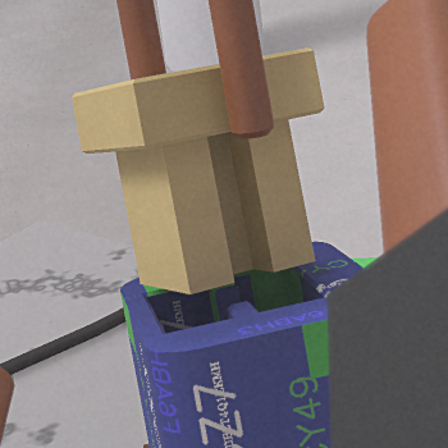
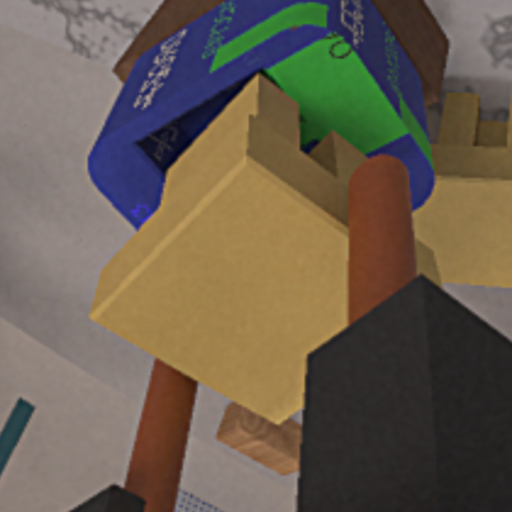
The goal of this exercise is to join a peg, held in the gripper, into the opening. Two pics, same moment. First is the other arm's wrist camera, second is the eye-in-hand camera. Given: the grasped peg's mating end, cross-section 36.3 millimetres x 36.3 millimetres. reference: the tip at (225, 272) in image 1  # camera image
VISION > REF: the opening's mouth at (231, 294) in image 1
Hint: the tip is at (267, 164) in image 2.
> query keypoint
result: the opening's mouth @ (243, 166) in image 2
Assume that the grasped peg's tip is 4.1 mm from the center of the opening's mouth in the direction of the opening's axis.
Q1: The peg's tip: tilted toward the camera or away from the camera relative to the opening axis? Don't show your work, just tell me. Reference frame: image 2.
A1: away
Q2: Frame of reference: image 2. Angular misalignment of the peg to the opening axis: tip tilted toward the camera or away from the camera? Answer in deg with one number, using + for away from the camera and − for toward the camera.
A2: 4
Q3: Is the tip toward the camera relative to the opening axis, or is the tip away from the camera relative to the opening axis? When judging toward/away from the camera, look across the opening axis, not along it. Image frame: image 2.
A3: toward
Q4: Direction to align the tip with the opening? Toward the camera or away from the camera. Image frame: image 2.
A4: away
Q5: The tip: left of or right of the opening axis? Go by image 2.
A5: right
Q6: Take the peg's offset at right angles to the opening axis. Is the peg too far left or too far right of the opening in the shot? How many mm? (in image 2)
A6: Right, 5.8 mm
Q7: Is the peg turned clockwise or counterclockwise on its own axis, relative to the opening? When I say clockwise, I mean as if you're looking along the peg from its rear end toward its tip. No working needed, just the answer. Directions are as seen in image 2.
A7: counterclockwise
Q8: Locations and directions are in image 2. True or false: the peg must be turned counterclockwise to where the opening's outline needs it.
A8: False
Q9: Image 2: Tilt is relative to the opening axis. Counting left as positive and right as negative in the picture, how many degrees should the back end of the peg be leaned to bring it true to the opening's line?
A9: 4°
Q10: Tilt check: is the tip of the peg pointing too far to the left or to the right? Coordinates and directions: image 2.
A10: left
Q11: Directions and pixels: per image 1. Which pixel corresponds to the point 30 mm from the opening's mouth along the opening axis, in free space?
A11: (212, 184)
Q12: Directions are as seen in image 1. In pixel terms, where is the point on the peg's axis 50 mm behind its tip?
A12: (190, 90)
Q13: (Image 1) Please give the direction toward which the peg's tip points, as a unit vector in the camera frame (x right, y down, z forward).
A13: [0.19, 0.98, -0.01]
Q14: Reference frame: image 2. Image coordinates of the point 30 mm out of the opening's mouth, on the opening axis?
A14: (229, 241)
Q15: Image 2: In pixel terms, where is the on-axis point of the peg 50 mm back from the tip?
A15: (264, 295)
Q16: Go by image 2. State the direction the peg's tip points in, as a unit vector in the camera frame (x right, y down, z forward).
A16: [-0.02, -0.53, 0.84]
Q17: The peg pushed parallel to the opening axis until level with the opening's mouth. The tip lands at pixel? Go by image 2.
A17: (268, 155)
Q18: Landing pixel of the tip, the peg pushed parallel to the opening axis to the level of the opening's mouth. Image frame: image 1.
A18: (228, 287)
